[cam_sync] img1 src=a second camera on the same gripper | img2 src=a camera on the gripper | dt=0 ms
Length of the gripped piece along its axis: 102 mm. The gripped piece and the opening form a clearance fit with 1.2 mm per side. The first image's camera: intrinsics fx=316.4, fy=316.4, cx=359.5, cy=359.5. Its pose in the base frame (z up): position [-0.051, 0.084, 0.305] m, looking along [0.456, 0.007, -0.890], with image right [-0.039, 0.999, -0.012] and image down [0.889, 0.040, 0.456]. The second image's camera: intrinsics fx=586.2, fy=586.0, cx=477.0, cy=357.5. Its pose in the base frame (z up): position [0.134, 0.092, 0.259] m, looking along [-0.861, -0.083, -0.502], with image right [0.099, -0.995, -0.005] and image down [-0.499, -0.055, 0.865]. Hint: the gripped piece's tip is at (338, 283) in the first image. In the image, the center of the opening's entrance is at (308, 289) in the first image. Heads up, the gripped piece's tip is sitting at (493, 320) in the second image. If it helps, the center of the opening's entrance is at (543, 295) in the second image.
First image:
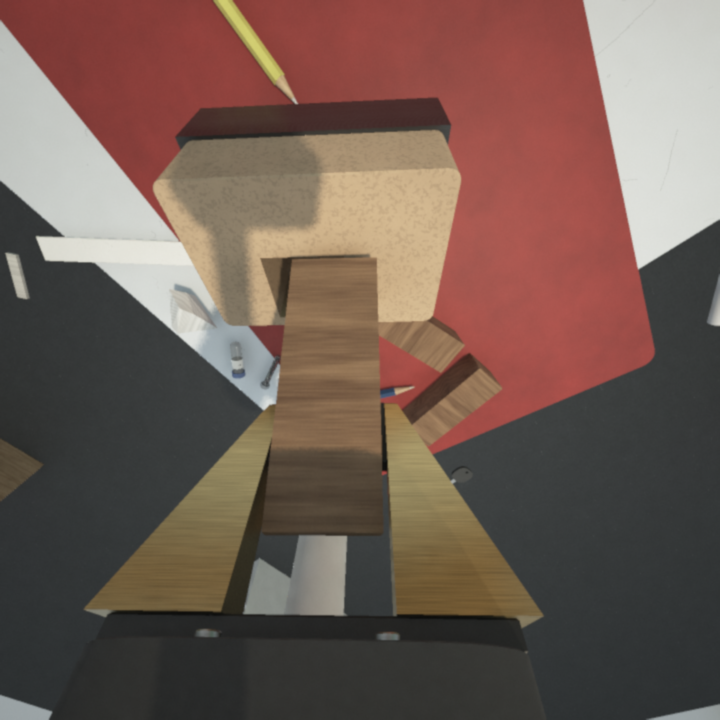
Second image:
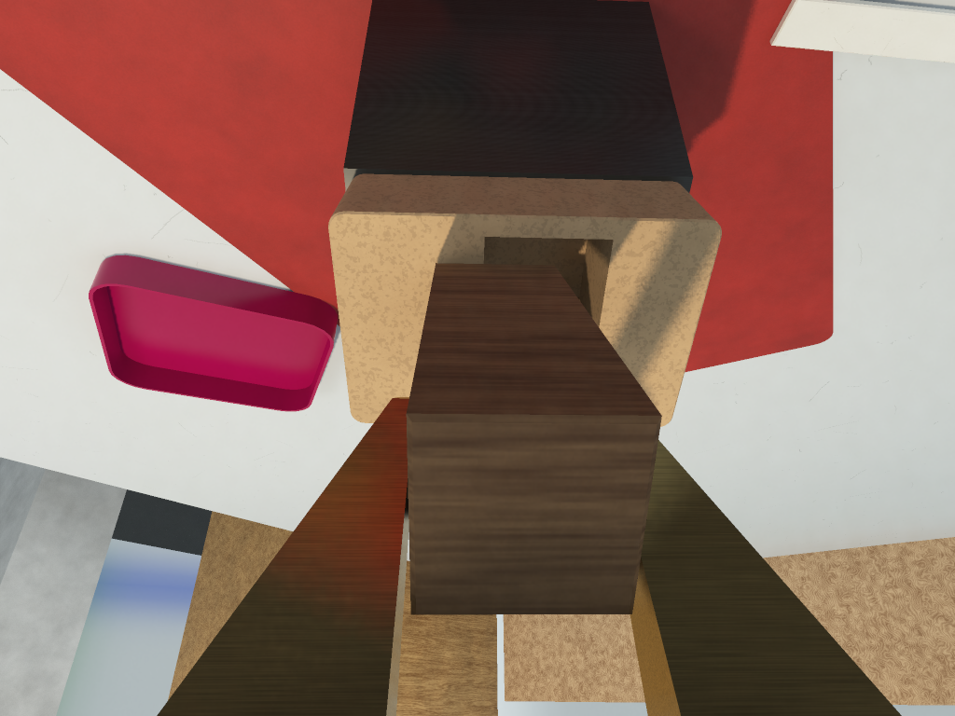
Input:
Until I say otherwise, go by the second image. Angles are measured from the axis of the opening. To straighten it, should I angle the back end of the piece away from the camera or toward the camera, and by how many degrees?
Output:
Away from the camera, 12.4 degrees
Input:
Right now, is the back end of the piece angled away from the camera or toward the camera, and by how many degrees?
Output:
Toward the camera, 12.4 degrees
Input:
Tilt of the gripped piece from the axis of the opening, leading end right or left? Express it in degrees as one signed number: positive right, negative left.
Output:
-3.1
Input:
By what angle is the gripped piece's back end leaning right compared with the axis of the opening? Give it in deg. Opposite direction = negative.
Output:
3.1
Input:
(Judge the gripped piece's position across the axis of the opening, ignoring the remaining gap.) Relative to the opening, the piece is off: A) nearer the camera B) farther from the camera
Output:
B
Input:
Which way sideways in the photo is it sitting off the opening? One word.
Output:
left
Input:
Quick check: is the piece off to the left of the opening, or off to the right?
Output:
It's off to the left.
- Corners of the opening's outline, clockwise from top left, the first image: (259, 258), (344, 255), (349, 315), (280, 317)
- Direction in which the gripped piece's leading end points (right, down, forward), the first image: [0.00, -0.91, 0.40]
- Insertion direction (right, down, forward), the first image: [0.00, -0.80, 0.60]
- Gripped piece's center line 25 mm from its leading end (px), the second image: (497, 347)
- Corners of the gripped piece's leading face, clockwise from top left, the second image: (438, 265), (550, 267), (543, 370), (438, 369)
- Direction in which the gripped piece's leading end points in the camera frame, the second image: [-0.03, -0.36, 0.93]
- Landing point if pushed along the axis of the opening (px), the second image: (492, 313)
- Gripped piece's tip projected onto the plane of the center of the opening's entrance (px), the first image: (338, 277)
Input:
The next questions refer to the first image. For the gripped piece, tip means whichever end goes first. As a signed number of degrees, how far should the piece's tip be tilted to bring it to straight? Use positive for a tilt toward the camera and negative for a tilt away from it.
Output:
-12.6°
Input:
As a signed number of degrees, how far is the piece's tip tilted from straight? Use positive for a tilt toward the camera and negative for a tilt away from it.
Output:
+12.6°
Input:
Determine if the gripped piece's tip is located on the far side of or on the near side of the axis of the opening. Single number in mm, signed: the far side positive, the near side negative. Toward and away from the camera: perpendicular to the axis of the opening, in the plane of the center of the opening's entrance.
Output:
-10
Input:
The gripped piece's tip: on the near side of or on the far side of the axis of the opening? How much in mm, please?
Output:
10 mm to the near side
